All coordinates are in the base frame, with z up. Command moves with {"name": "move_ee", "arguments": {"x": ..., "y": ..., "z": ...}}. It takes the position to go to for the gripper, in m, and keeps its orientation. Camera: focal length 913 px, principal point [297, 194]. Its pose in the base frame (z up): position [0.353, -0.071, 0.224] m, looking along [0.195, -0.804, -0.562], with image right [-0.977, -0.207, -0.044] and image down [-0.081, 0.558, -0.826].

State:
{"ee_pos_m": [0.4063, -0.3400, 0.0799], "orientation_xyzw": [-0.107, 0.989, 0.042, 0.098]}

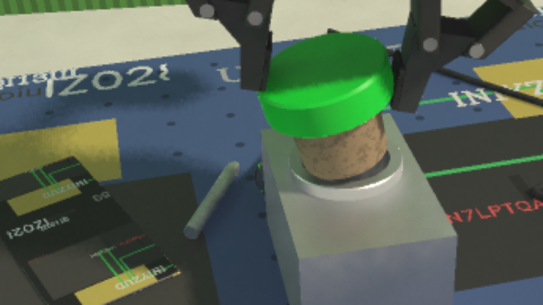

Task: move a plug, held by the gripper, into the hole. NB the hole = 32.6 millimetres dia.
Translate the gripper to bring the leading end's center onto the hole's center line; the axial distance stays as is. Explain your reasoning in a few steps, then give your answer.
Now at [0.4063, -0.3400, 0.0799]
Move by [0.0008, -0.0046, 0.0000]
x: 0.4063 + 0.0008 = 0.4071
y: -0.3400 - 0.0046 = -0.3446
z: 0.0799 + 0.0000 = 0.0799
Answer: {"name": "move_ee", "arguments": {"x": 0.4071, "y": -0.3446, "z": 0.0799}}

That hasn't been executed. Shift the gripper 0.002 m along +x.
{"name": "move_ee", "arguments": {"x": 0.4083, "y": -0.3400, "z": 0.0799}}
